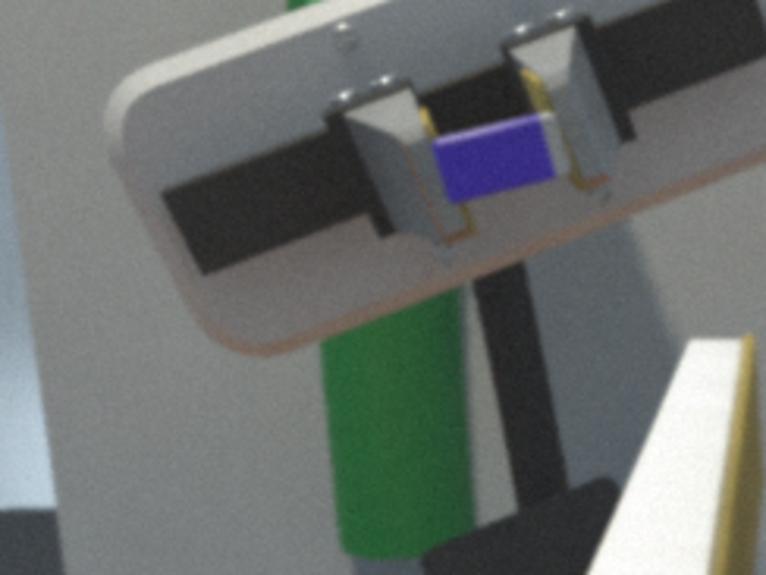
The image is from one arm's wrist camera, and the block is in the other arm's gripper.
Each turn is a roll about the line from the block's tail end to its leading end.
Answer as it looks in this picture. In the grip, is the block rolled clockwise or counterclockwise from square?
clockwise
